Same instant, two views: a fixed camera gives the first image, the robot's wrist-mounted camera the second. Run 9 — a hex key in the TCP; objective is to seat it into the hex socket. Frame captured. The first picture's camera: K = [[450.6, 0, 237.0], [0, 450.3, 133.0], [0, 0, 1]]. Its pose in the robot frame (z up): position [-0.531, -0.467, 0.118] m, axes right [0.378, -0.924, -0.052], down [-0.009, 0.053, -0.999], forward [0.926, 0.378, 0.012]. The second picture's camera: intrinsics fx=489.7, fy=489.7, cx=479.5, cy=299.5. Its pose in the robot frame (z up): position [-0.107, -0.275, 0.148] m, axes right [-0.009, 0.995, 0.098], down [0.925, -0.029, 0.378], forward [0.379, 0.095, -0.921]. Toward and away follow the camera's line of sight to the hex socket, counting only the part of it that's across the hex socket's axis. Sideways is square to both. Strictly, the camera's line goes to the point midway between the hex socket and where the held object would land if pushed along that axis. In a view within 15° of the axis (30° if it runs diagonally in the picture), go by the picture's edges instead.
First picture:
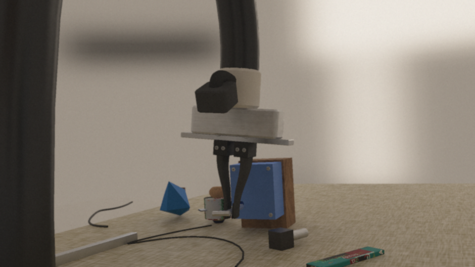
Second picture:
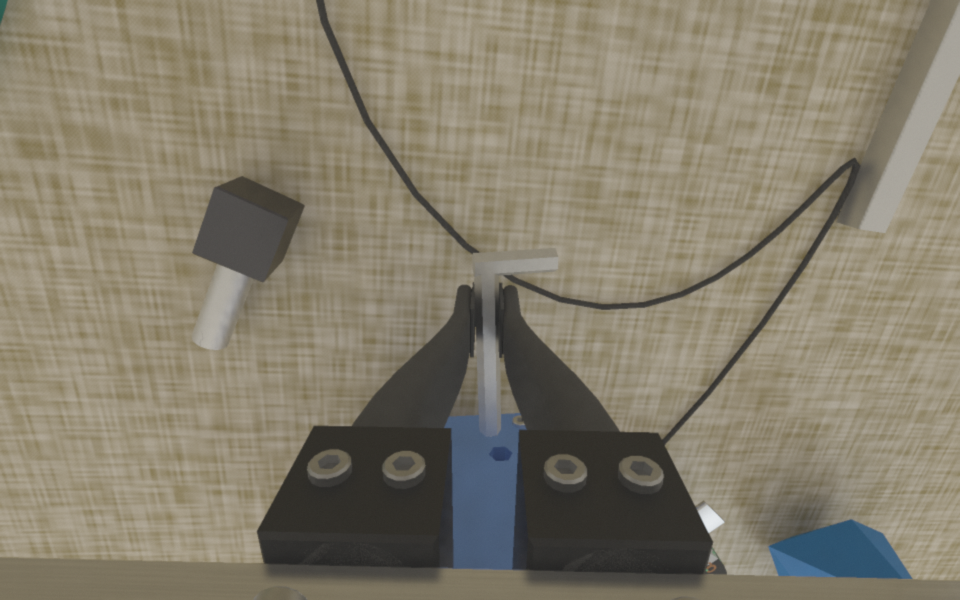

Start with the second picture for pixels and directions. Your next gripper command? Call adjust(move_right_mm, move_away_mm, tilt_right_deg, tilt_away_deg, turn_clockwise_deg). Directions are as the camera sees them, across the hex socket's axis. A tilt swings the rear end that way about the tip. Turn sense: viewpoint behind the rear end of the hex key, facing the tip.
adjust(3.1, -1.8, 2, 0, 2)
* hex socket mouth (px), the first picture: (241, 203)
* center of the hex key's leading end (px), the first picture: (241, 206)
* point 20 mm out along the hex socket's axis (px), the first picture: (235, 206)
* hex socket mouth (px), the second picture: (500, 453)
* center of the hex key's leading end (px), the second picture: (490, 431)
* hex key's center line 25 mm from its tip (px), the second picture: (488, 352)
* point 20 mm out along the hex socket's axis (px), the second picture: (502, 393)
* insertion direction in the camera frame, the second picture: [-0.01, 0.93, 0.38]
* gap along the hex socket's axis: 6 mm
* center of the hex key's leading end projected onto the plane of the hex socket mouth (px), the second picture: (489, 449)
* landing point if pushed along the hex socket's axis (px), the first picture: (243, 205)
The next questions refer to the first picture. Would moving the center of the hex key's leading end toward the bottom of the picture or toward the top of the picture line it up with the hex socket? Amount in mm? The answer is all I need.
up, 3 mm
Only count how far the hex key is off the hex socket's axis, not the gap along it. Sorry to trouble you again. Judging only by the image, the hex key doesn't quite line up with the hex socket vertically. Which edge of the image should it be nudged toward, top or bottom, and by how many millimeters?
Top, 3 mm
